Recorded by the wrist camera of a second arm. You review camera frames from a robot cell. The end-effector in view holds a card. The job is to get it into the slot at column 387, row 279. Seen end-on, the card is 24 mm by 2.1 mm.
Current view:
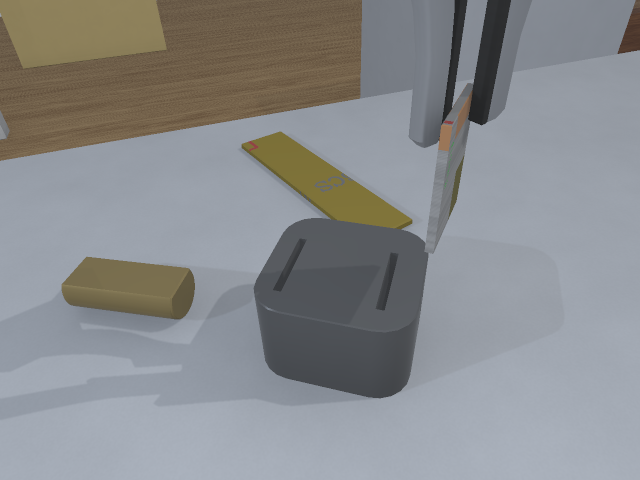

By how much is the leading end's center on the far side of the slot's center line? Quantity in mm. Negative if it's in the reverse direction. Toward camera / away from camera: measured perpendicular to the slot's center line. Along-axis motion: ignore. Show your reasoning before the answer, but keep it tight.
Leading end at (441,225), slot at (387,279)
Gap along the axis ≈ 21.7 mm
Pushed straight in, it lands at (431,287)
Its miss has a component of 2.6 px to the near side
Scale that way ≈ 2.42 px/mm
Offset = 2.6 / 2.42 = 1.1 mm
So: -1.1
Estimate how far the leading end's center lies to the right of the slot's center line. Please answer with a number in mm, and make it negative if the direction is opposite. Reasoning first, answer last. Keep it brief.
Leading end at (441,225), slot at (387,279)
Gap along the axis ≈ 21.7 mm
Pushed straight in, it lands at (431,287)
Its miss has a component of 44.6 px right
Scale that way ≈ 3.6 px/mm
Offset = 44.6 / 3.6 = 12.4 mm
So: 12.4
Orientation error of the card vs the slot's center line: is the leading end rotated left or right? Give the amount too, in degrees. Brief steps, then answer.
Leading end at (441,225)
30 mm back along its center line: (459,111)
If it were straight, that would be at (459,111)
The difference has a component of 0.0 px right
At about 4.87 px/mm, that's 0.0 / 4.87 = 0.0 mm
Its rear end leans asin(0.0 / 30) = 0° that way
So: 0°
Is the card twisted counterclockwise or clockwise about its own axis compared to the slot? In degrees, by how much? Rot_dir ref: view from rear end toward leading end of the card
Clockwise, 9°
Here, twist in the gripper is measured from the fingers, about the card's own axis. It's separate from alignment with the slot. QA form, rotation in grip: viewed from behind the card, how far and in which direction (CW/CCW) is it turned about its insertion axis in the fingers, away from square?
29° CCW
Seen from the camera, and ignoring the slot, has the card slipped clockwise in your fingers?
No
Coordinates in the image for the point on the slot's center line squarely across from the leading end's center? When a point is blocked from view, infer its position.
(392,217)
